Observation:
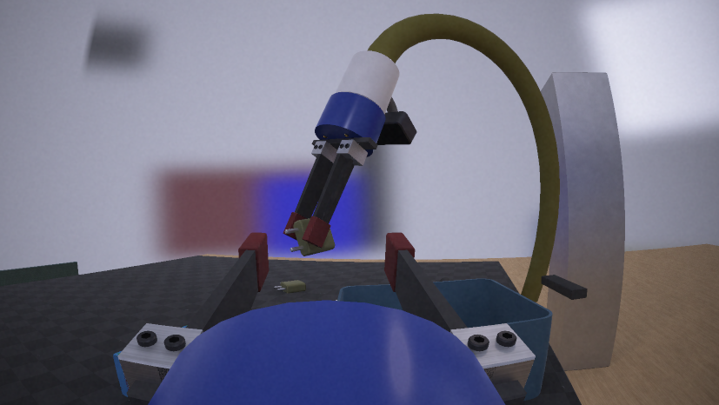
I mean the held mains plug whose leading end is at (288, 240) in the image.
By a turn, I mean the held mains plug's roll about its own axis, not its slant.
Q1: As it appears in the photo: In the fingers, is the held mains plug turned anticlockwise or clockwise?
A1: Anticlockwise
